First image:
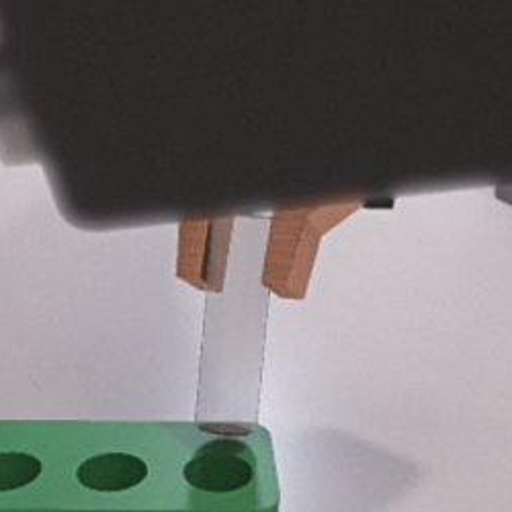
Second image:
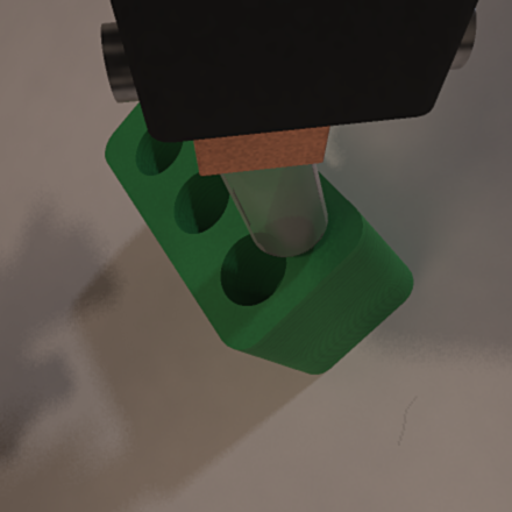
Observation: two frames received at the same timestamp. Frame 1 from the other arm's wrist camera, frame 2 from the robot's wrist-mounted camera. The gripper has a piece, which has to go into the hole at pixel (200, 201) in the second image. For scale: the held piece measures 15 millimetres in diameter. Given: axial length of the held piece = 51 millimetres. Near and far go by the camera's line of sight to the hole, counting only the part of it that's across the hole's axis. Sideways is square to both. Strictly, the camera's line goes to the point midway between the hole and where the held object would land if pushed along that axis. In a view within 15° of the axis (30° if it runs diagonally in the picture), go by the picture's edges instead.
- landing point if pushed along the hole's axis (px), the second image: (298, 232)
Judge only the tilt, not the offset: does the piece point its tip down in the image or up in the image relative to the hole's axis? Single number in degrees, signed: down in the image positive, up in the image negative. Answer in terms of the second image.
16
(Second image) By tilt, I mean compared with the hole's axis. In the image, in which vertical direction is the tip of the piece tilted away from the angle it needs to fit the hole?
Down
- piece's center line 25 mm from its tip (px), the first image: (234, 324)
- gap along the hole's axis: 4.1 mm
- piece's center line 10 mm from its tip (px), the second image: (278, 194)
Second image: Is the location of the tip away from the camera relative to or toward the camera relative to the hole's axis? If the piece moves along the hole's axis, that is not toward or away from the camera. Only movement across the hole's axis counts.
toward
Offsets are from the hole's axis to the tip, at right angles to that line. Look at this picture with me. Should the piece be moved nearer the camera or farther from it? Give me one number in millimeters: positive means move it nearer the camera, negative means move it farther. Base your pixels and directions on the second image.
-27.4 mm
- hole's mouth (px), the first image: (112, 471)
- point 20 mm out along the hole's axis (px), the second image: (139, 158)
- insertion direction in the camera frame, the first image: [-0.02, 0.92, 0.39]
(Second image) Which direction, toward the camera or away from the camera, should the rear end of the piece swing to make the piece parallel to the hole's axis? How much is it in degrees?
8° away
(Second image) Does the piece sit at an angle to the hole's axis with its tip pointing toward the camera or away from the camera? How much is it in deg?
8° away
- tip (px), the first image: (225, 429)
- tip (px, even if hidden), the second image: (289, 224)
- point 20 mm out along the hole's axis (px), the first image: (109, 392)
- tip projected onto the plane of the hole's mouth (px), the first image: (224, 444)
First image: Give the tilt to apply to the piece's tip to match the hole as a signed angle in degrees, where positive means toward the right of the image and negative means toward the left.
+5°
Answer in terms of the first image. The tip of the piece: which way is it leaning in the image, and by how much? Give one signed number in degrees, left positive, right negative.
5°
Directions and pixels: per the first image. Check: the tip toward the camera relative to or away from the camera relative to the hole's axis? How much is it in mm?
11.0 mm away
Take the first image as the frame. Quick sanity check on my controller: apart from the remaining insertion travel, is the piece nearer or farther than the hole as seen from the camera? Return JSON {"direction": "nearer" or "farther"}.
{"direction": "farther"}
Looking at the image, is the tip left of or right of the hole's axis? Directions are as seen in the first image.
right
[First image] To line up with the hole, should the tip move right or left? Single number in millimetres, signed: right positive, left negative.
-26.1
